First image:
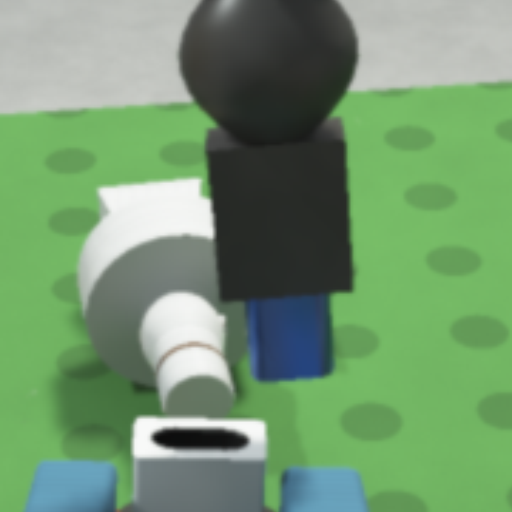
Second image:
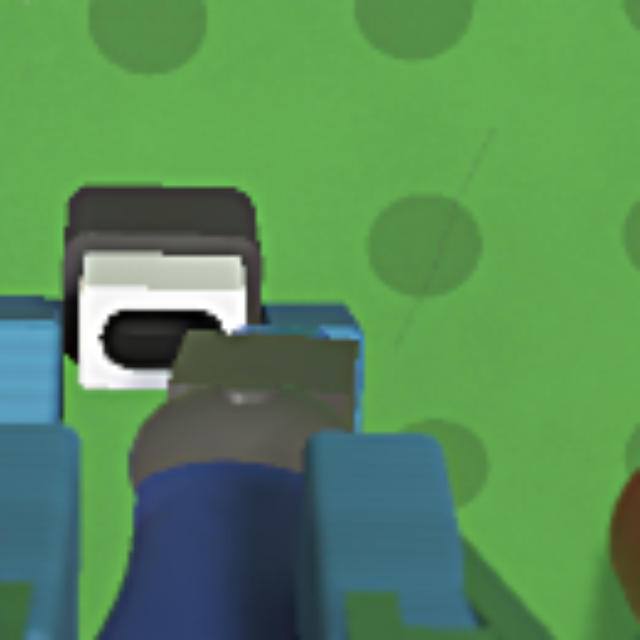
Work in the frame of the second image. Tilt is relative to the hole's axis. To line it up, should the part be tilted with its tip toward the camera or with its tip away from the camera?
Tilt it 2.0° with its tip toward the camera.
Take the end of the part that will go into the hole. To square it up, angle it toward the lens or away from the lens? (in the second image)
Toward the lens
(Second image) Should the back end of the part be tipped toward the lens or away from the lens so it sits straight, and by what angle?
Away from the lens, 2.0°
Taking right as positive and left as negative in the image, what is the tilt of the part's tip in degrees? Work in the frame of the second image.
6.7°
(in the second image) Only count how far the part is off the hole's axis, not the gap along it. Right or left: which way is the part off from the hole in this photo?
It's off to the right.
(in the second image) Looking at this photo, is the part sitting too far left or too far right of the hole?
It's sitting too far right.
